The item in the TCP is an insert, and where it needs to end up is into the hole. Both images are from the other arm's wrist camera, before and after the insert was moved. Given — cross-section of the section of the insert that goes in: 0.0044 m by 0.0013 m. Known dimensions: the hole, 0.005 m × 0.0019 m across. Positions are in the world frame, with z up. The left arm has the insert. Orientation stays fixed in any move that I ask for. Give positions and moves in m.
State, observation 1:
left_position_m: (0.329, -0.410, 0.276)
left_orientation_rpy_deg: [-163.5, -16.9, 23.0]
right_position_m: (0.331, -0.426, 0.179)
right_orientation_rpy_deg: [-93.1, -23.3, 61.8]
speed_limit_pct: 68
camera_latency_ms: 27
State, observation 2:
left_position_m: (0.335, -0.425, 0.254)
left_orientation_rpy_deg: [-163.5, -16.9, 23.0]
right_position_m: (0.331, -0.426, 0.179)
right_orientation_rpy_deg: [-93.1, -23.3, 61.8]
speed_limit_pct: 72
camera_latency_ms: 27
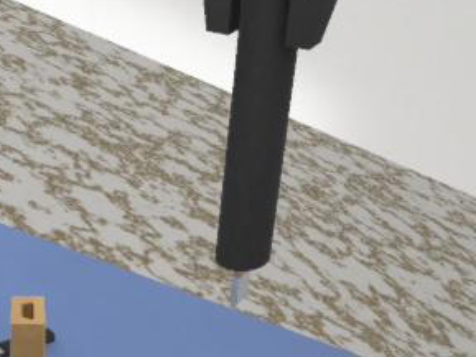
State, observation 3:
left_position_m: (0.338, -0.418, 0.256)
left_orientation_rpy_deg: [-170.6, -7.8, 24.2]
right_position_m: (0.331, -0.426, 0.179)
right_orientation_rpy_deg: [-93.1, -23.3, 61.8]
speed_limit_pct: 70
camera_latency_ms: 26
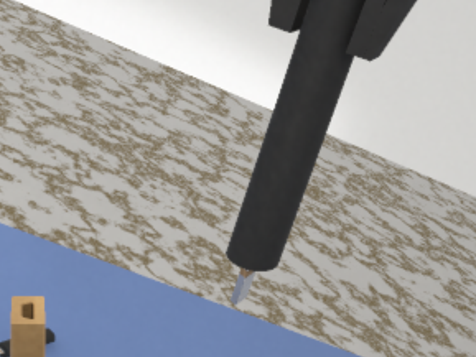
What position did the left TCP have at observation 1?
(0.329, -0.410, 0.276)
